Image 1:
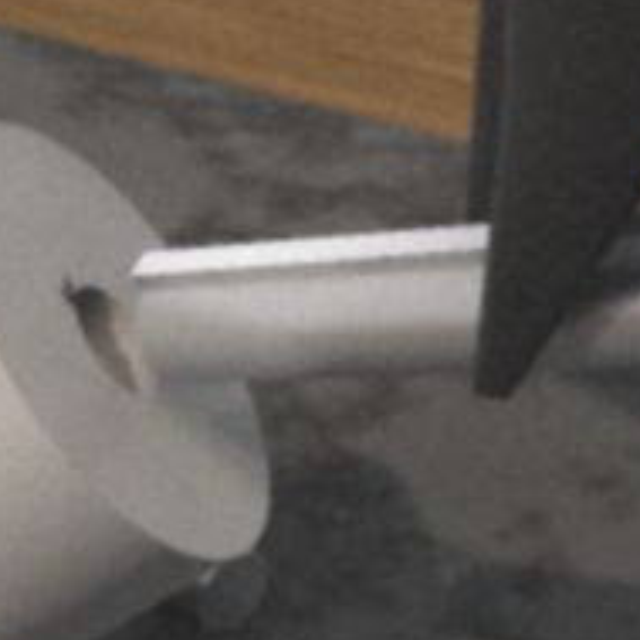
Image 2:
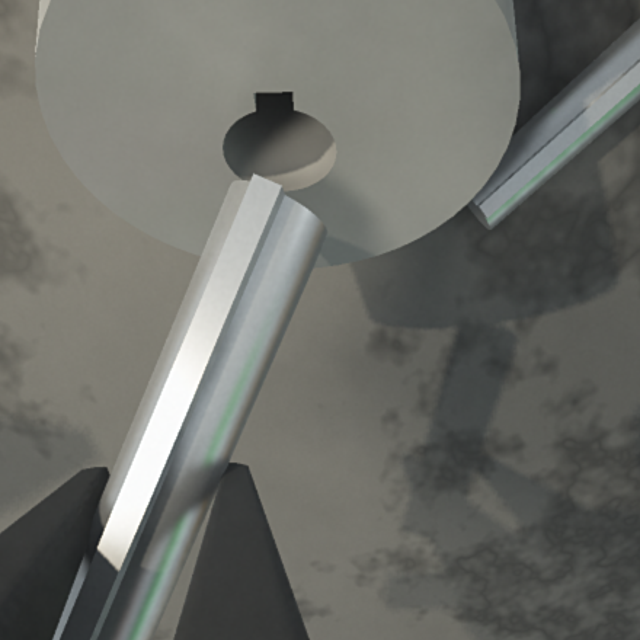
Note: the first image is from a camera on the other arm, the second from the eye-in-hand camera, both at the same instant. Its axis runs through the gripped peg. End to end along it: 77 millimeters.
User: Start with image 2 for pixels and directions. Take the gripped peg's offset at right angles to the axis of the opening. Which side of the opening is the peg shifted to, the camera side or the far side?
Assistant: The far side, 2.4 mm.
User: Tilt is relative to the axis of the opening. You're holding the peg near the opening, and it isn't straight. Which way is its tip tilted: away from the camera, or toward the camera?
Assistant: toward
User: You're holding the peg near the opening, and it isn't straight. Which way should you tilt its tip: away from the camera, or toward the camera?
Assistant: away
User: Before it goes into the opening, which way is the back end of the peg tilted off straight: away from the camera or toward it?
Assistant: The back end is tilted 17° away from the camera.
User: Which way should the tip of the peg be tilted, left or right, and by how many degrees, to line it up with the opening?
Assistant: Left, 24 degrees
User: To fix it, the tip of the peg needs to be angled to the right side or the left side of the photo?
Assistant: It needs to be angled to the left side.
